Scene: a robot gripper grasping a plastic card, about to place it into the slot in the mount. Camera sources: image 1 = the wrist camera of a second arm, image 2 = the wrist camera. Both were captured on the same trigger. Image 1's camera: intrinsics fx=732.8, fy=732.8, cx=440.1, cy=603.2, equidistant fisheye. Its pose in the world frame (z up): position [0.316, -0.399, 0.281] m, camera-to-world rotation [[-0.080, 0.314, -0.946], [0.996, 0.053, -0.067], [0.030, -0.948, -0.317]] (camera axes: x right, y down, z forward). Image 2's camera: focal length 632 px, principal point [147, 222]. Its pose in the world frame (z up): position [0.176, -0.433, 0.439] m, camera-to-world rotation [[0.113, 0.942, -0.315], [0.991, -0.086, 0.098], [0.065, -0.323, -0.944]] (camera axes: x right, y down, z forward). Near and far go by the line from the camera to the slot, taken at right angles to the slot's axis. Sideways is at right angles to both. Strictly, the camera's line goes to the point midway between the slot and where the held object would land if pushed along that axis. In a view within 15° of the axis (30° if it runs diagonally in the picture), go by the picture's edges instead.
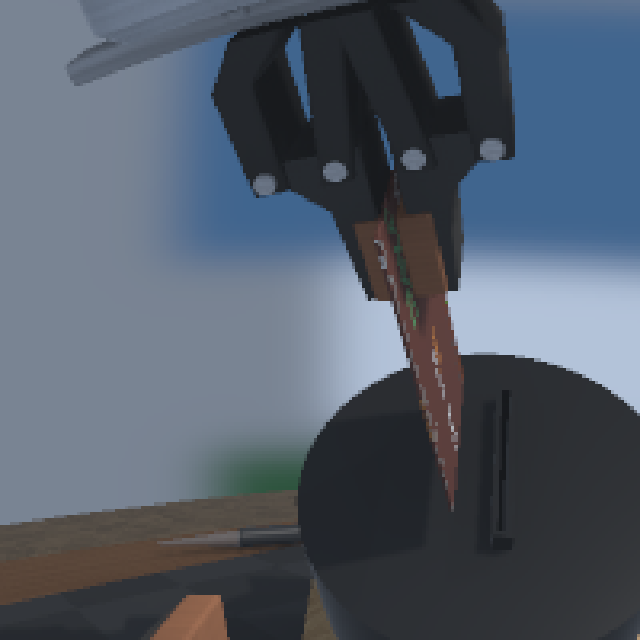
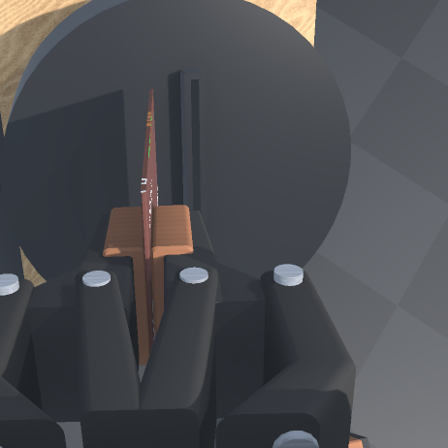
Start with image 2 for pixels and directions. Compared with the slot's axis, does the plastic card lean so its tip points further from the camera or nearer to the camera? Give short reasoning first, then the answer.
Tip at [155, 176]
50 mm back along its center line: [153, 245]
If it were straight, that would be at [185, 246]
The difference has a component of 14.8 px nearer to the camera
At about 3.75 px/mm, that's 14.8 / 3.75 = 3.9 mm
Its tail end leans asin(3.9 / 50) = 4° that way, so its tip points further from the camera
So: further
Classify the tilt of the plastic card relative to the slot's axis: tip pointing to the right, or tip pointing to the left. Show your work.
Tip at [155, 176]
50 mm back along its center line: [153, 245]
If it were straight, that would be at [185, 246]
The difference has a component of 27.9 px to the left
At about 4.22 px/mm, that's 27.9 / 4.22 = 6.6 mm
Its tail end leans asin(6.6 / 50) = 8° that way, so its tip points to the right
So: right
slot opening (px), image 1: [504, 454]
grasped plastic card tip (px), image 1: [457, 439]
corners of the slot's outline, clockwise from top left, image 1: [502, 389], [510, 390], [507, 531], [498, 530]
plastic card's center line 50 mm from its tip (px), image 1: [424, 303]
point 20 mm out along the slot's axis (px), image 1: [507, 408]
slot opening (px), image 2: [196, 166]
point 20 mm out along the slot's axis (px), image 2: [210, 188]
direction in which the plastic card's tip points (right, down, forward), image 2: [0.02, -0.40, 0.92]
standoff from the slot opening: 5.9 mm
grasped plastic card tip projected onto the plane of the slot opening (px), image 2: [152, 170]
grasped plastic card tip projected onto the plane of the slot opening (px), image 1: [457, 452]
